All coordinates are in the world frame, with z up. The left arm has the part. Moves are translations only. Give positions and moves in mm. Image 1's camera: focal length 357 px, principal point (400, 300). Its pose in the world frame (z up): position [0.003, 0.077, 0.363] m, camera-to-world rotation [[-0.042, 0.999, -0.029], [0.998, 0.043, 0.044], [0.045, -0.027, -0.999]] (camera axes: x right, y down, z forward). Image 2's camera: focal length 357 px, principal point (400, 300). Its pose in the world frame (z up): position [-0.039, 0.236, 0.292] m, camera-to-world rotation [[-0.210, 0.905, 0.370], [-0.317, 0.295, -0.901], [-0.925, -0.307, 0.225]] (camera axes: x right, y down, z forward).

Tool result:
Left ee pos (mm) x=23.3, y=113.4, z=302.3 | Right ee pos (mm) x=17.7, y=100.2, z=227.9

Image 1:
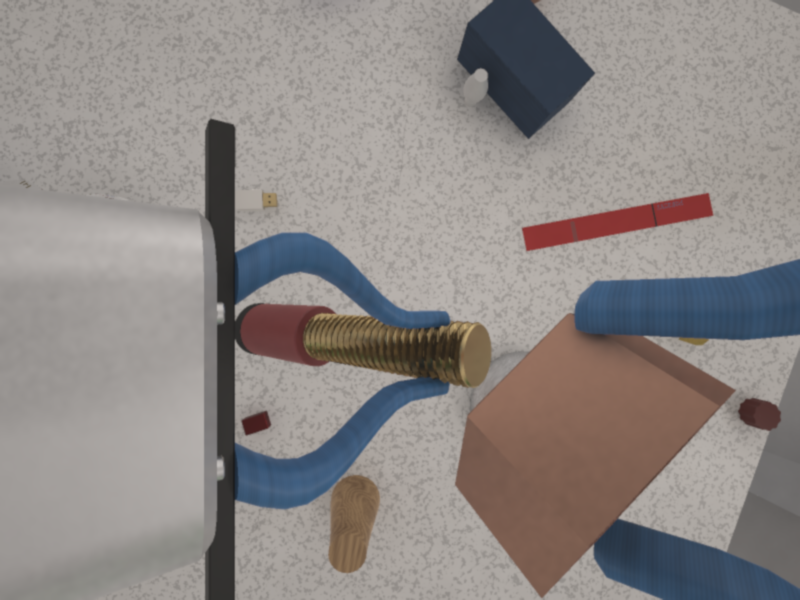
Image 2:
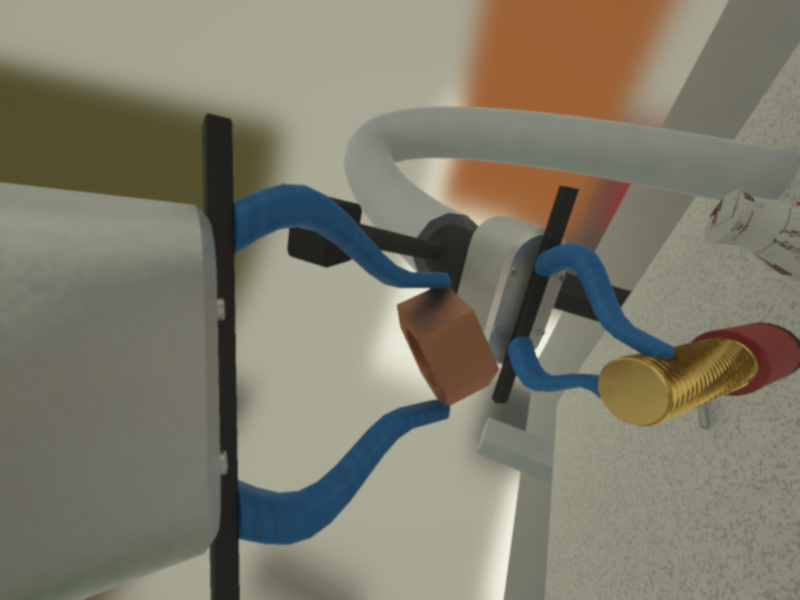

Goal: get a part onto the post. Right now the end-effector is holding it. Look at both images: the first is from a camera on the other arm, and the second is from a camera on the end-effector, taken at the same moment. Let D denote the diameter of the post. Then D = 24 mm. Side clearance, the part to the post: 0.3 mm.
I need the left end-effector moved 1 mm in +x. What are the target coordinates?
x=24.3, y=113.4, z=302.3
